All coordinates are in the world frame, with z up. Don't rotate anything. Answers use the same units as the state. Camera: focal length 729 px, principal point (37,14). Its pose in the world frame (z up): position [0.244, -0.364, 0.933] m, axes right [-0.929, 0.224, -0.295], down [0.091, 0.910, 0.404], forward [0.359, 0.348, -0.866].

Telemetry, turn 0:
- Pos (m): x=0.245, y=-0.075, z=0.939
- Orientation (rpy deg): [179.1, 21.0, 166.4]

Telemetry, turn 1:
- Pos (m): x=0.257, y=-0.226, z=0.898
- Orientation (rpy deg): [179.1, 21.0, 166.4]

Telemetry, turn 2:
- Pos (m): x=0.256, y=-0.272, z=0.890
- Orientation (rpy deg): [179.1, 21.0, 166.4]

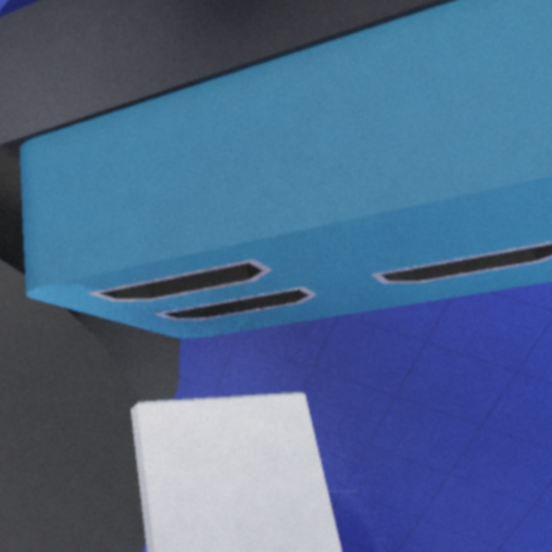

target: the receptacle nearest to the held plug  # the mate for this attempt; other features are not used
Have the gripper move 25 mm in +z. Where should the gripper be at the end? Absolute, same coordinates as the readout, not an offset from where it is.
x=0.256, y=-0.272, z=0.915

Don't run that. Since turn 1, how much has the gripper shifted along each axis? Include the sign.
x=-0.001, y=-0.046, z=-0.008

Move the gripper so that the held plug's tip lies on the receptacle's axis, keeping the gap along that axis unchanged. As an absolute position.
x=0.256, y=-0.276, z=0.893
